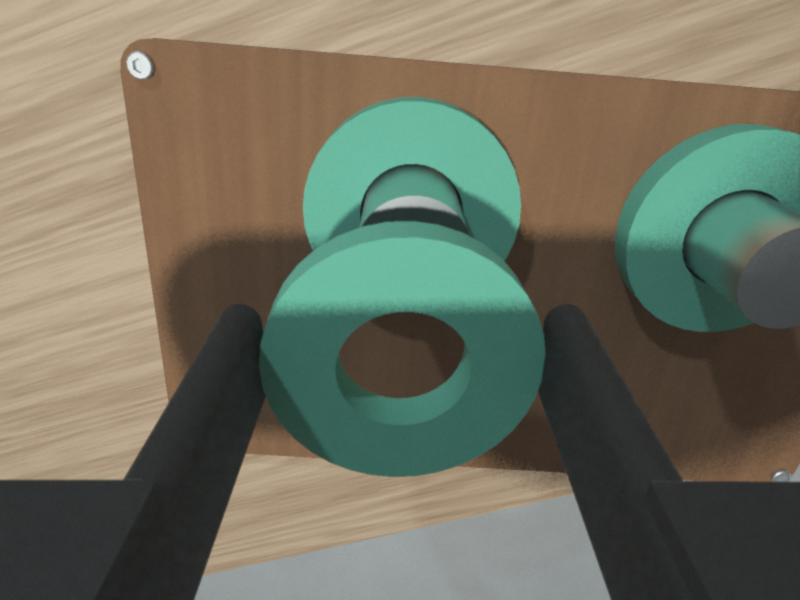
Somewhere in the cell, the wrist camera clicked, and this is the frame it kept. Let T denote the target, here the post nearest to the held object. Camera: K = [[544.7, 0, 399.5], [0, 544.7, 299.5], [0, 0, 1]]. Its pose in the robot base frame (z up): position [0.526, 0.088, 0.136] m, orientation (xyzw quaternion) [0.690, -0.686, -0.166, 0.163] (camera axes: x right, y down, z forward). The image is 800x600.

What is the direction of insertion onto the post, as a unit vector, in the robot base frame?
[0.00, 0.00, -1.00]
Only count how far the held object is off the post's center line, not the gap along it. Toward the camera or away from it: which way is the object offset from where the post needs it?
Away
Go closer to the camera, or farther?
Closer.
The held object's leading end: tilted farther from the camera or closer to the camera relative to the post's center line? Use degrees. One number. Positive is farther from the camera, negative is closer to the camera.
0
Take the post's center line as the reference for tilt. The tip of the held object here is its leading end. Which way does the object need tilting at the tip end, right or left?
Right
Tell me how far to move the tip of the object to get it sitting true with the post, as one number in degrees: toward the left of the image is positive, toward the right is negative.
-3°
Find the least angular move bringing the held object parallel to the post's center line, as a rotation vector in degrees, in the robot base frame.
[-3, 0, 0]
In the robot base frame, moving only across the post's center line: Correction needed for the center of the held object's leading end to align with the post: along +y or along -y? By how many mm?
-y, 2.2 mm
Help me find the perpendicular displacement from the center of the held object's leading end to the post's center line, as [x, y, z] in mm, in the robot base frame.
[15.2, -2.2, 0.0]
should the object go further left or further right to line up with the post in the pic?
further right
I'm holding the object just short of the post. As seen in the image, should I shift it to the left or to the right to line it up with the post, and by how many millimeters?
To the right, 2.6 mm
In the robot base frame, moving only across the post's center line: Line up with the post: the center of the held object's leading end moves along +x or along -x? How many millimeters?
+x, 15.2 mm
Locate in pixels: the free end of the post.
(413, 252)
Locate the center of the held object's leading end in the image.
(401, 347)
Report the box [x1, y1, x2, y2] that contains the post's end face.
[356, 195, 471, 303]
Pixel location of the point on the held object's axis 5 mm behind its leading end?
(402, 361)
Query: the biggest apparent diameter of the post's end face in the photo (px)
115 px
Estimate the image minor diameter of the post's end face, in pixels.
107 px
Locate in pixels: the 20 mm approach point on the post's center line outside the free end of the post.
(415, 297)
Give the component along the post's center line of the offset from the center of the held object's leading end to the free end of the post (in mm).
10.8 mm
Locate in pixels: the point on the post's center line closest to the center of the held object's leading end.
(414, 274)
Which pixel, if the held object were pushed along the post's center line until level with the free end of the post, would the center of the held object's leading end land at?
(401, 319)
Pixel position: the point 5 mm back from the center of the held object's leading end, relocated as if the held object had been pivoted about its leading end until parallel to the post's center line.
(401, 361)
